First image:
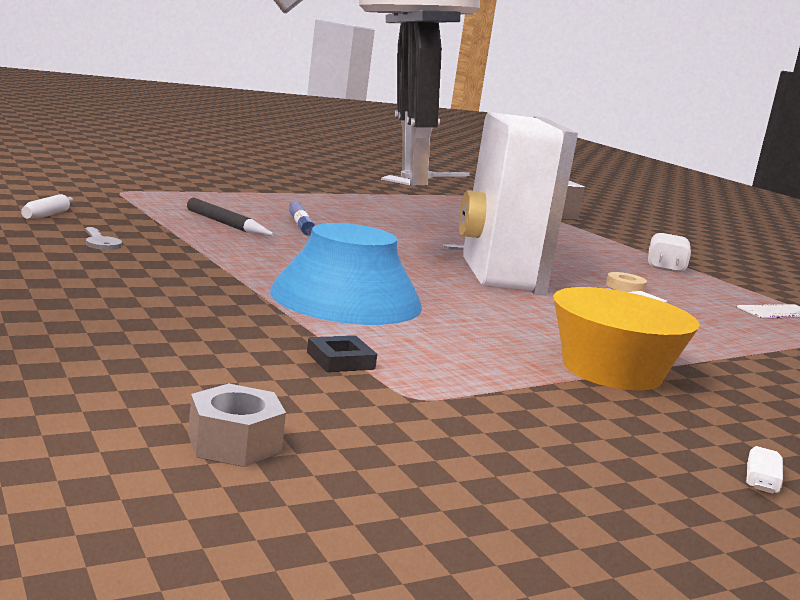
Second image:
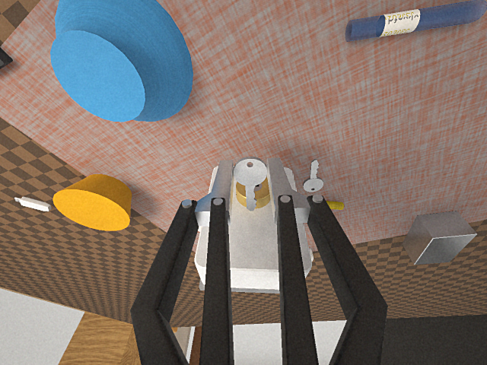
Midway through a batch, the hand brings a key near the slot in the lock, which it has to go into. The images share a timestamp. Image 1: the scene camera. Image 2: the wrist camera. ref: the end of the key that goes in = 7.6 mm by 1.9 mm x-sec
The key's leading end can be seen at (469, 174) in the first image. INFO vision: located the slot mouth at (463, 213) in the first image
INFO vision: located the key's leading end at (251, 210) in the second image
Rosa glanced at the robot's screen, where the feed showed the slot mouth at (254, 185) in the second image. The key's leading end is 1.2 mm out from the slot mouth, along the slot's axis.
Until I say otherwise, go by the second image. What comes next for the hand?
Tilt the key's back end 4° right and 6° toward the camera, pivoting on its tip. Move the key 0.5 mm right and 27.6 mm away from the camera. Then slide it straight in.

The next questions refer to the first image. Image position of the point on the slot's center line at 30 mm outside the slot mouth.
(421, 208)

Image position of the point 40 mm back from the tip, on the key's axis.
(411, 174)

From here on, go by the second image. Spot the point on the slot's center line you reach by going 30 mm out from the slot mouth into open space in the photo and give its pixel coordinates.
(256, 157)

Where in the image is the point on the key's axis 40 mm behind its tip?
(250, 166)

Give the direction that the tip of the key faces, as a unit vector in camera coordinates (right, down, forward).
[0.05, 0.78, 0.62]

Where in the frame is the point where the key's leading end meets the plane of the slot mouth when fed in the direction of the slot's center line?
(251, 211)

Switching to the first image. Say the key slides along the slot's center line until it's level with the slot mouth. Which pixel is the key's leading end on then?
(470, 174)

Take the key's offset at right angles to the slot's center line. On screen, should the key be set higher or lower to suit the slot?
lower
